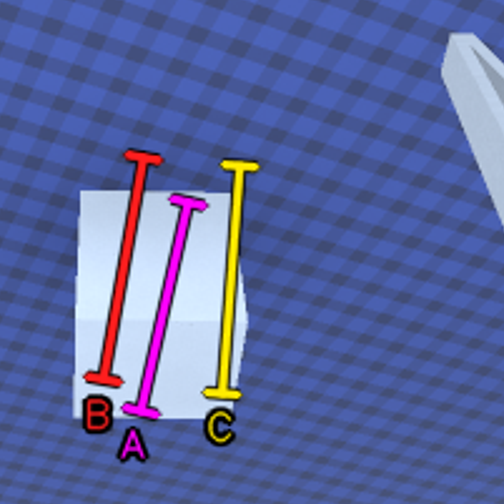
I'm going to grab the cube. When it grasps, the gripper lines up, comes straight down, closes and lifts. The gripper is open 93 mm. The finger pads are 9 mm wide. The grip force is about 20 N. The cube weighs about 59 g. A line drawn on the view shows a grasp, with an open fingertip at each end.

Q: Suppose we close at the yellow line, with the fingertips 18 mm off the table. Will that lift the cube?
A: Yes
